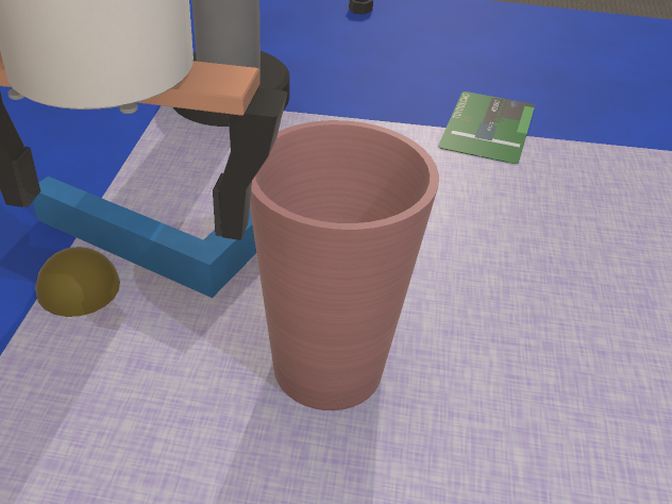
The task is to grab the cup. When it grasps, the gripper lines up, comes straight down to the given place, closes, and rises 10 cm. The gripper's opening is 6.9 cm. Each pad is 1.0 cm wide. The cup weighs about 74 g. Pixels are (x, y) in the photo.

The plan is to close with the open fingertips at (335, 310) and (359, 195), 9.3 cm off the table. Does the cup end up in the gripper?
Yes.
